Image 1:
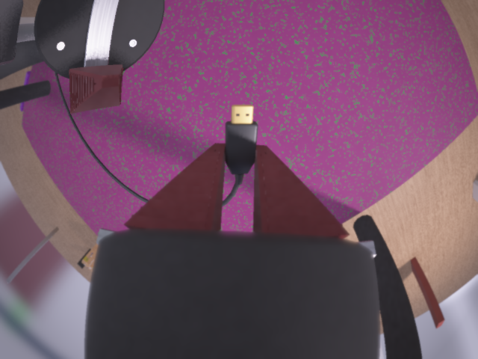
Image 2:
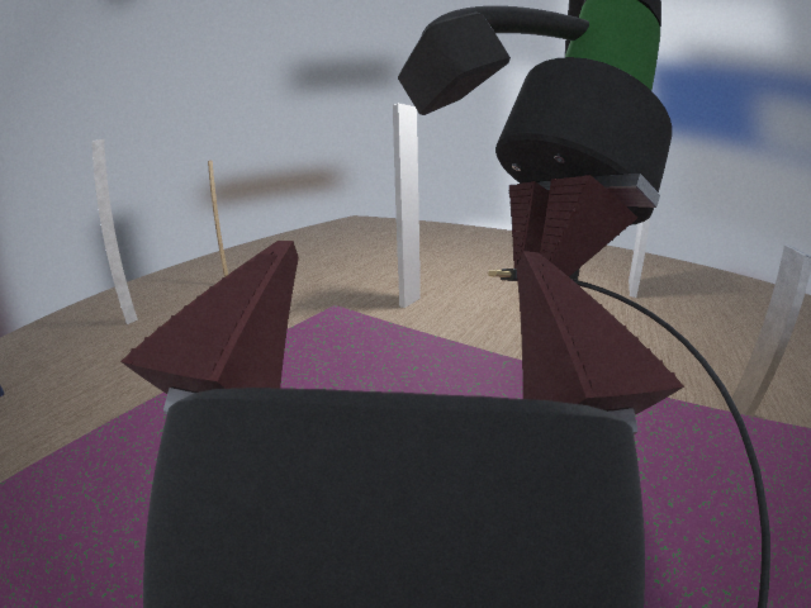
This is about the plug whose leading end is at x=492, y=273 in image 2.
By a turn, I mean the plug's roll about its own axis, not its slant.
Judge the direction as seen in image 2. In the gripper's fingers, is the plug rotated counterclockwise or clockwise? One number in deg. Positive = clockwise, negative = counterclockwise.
-10
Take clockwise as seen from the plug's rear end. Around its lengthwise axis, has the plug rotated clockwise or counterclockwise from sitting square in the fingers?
clockwise
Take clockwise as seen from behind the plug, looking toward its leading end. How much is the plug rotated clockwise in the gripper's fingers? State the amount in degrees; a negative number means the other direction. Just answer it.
10
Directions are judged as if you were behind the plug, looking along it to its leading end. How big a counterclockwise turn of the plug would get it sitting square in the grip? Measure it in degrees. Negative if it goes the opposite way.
10
